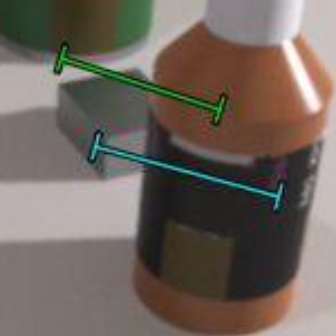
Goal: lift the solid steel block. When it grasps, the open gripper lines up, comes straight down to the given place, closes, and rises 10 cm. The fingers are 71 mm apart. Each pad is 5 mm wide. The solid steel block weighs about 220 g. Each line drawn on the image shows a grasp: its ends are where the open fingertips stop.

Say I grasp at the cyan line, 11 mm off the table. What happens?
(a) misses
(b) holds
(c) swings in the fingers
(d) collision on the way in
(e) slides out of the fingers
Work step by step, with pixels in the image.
Open fingertips: [95, 146] and [278, 196]
Way in: a finger hits the solid steel block at [97, 127].
Answer: d
